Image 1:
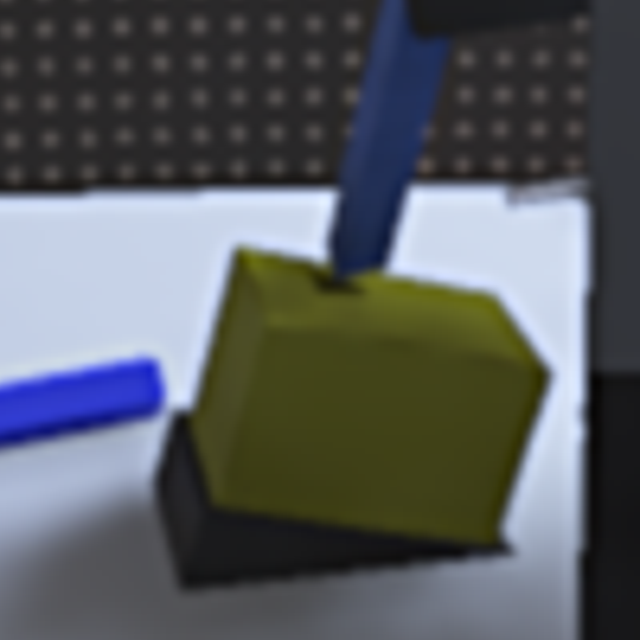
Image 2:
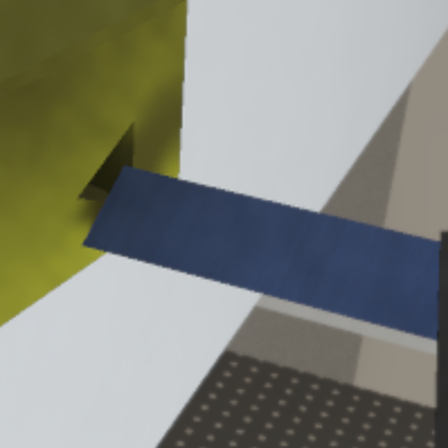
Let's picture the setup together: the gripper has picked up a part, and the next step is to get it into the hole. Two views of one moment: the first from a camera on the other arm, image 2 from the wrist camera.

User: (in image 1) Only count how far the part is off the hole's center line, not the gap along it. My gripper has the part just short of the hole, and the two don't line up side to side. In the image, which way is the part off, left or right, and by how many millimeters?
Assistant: Right, 2 mm
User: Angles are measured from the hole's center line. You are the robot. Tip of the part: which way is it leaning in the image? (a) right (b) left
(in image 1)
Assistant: a
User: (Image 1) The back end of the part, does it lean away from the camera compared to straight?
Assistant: No
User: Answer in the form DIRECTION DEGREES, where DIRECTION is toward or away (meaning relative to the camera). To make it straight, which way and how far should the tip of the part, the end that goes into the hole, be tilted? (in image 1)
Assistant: toward 10
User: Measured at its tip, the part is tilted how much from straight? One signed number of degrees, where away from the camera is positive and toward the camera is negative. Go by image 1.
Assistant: +10°
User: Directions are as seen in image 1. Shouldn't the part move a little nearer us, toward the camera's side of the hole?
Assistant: Yes
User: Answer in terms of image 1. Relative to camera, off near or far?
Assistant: Far
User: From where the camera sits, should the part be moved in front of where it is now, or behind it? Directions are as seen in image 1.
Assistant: in front
